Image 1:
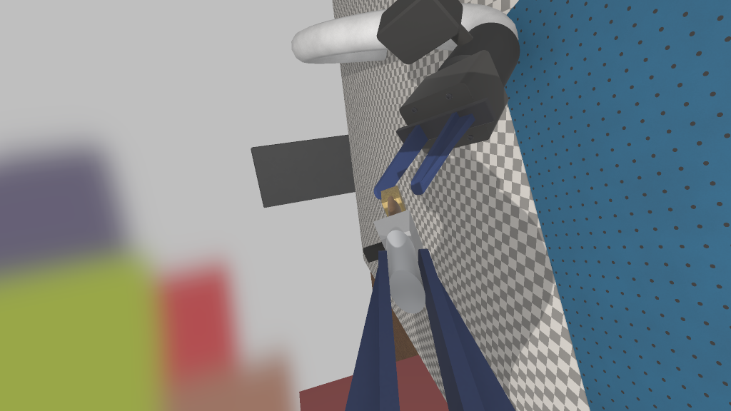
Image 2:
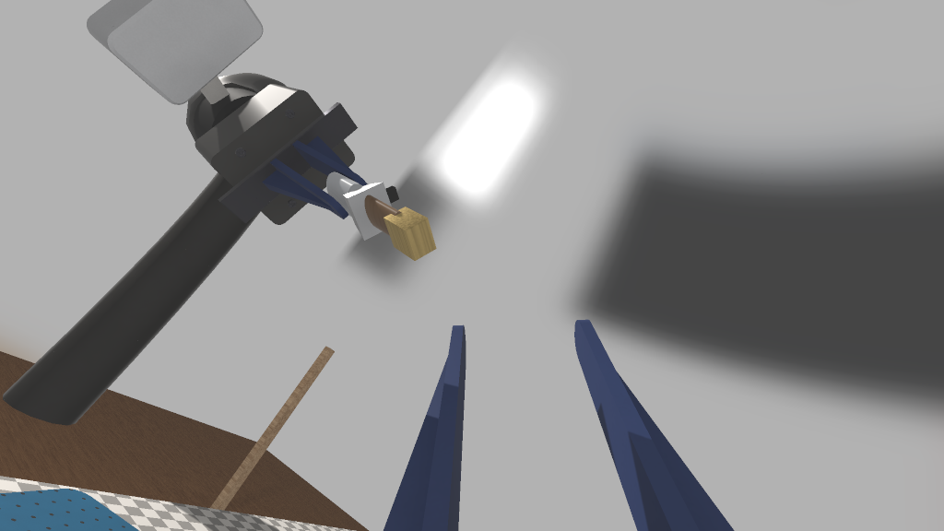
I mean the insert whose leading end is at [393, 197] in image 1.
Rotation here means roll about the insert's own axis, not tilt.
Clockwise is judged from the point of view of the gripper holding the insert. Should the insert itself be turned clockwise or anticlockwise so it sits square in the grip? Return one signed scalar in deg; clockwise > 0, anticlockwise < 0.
18

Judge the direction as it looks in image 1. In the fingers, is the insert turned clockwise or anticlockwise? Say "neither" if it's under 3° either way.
anticlockwise

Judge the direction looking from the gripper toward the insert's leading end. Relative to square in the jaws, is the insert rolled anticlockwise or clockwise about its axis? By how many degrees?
anticlockwise, 18°
